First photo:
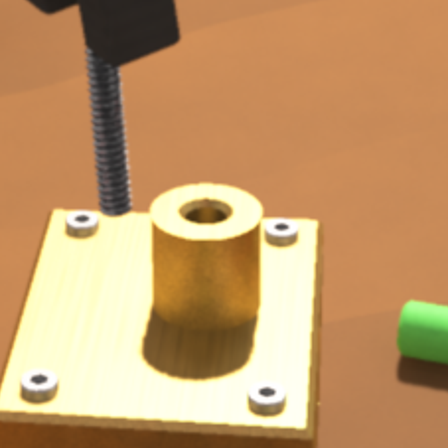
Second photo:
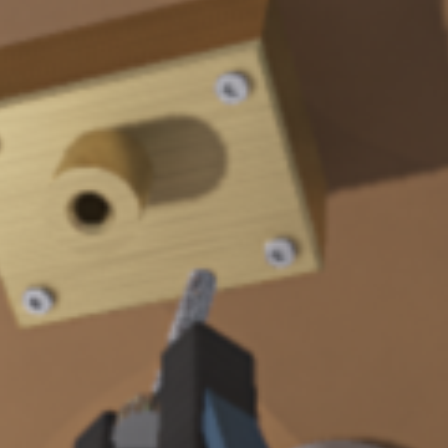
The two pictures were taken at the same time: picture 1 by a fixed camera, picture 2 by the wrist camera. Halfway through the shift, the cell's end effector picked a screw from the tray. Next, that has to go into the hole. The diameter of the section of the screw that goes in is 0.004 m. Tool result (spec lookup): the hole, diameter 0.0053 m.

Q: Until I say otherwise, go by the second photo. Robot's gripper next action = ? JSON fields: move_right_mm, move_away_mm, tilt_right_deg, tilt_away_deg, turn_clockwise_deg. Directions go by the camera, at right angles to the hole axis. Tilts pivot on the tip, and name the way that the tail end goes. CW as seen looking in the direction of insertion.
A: {"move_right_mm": -17.1, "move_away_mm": -0.4, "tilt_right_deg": 2, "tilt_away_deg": -6, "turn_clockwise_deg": 0}
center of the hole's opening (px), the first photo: [205, 211]
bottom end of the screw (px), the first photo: [115, 211]
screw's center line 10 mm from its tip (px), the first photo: [109, 132]
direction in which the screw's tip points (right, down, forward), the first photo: [0.10, 0.93, 0.35]
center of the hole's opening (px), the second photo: [90, 212]
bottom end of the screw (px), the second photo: [203, 279]
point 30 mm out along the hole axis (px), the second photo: [41, 331]
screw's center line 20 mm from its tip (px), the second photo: [174, 376]
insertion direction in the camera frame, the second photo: [0.11, -0.41, 0.91]
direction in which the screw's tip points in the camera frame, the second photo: [0.17, -0.48, 0.86]
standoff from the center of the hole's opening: 0.76 cm
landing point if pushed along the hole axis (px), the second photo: [208, 251]
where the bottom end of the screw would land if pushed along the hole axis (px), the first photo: [117, 267]

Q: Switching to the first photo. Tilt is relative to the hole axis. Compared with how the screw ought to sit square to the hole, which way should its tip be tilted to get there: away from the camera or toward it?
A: Away from the camera
